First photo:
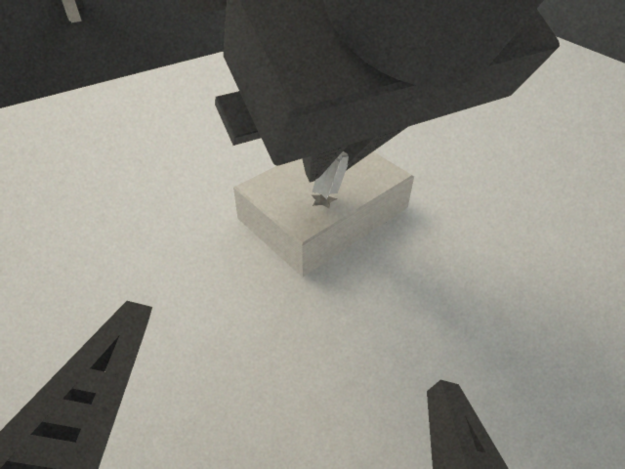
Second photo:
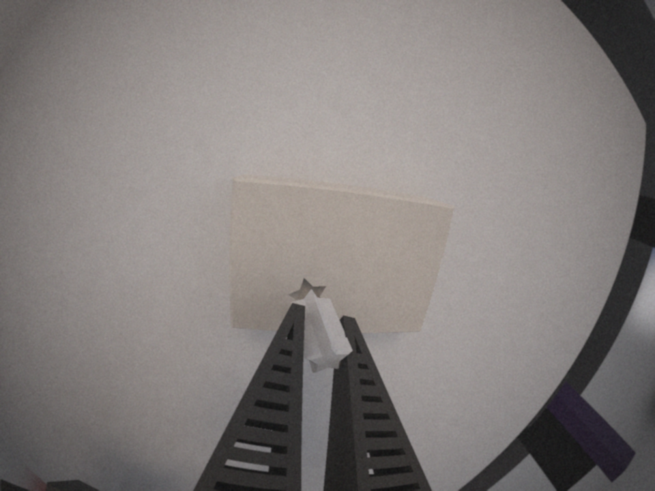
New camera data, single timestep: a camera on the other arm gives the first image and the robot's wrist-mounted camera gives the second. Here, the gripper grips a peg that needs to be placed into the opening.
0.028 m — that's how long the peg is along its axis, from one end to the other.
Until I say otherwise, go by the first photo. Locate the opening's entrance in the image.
(323, 199)
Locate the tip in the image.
(323, 190)
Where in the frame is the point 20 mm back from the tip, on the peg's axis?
(332, 163)
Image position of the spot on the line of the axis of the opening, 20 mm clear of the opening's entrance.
(324, 172)
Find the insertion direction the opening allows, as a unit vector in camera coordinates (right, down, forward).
[-0.01, 0.71, 0.71]
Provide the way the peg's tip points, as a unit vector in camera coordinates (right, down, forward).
[-0.23, 0.67, 0.71]
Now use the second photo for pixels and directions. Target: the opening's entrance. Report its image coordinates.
(308, 295)
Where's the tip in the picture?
(309, 304)
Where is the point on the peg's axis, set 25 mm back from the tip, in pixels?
(326, 353)
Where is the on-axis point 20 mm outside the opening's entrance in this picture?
(313, 323)
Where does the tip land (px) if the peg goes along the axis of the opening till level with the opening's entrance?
(308, 295)
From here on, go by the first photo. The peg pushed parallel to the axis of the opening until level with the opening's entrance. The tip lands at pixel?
(323, 199)
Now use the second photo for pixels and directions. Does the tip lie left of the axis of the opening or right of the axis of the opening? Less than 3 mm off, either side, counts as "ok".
ok
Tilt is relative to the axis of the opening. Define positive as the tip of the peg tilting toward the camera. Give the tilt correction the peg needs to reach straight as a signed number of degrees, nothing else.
-11
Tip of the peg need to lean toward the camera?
No
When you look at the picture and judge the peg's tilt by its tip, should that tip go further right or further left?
The tip should go further right.
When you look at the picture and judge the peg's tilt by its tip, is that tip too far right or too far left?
The tip is too far left.
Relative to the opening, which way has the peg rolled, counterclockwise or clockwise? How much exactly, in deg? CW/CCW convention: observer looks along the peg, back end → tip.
Clockwise, 13°
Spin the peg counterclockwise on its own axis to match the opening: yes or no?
Yes
